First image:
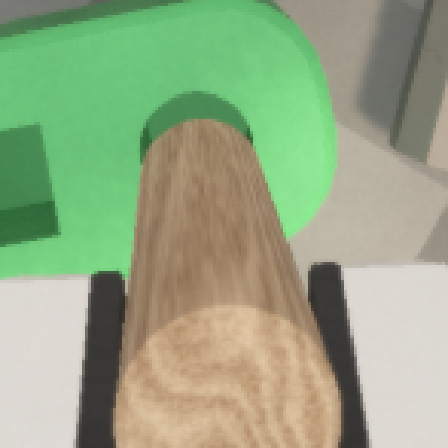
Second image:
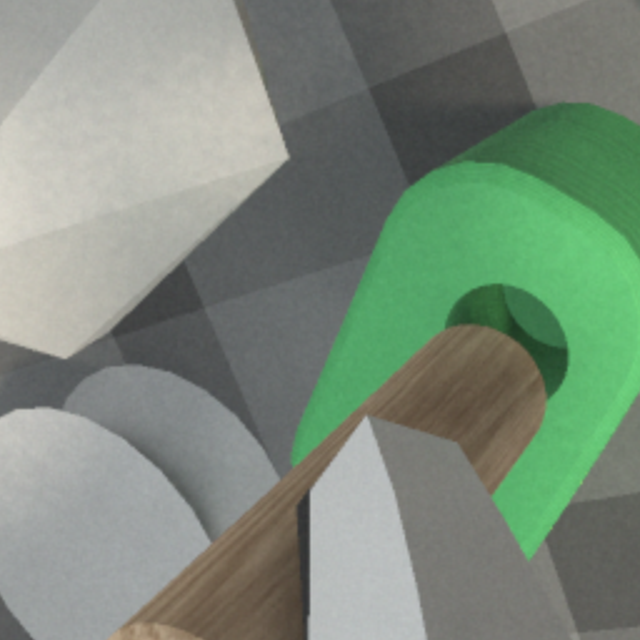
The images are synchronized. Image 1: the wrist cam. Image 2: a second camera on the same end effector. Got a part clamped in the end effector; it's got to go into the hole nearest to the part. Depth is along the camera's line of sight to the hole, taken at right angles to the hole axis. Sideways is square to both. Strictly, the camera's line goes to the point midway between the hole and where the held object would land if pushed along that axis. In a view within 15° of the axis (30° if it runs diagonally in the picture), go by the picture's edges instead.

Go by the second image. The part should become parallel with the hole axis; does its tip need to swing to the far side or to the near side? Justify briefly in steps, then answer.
If it were straight, the part would be seen about 33° from end-on
It's seen about 31° from end-on
Its tail end leans 33 - 31 = 2° to the near side, so its tip points to the far side
Answer: Near side
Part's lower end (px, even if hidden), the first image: (201, 179)
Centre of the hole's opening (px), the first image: (196, 149)
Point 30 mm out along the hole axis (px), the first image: (193, 237)
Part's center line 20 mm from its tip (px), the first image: (209, 249)
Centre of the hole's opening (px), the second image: (505, 348)
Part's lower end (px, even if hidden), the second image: (480, 389)
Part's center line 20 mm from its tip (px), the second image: (384, 500)
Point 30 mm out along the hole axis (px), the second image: (351, 505)
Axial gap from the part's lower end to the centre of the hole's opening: 8.7 mm
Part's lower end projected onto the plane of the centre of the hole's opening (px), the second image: (516, 351)
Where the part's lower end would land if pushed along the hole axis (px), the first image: (201, 158)

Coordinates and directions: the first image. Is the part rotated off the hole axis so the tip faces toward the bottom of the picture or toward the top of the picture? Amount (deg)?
Up, 1 degree

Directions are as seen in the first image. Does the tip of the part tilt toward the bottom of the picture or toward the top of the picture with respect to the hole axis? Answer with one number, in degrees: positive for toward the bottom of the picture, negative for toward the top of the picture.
-1
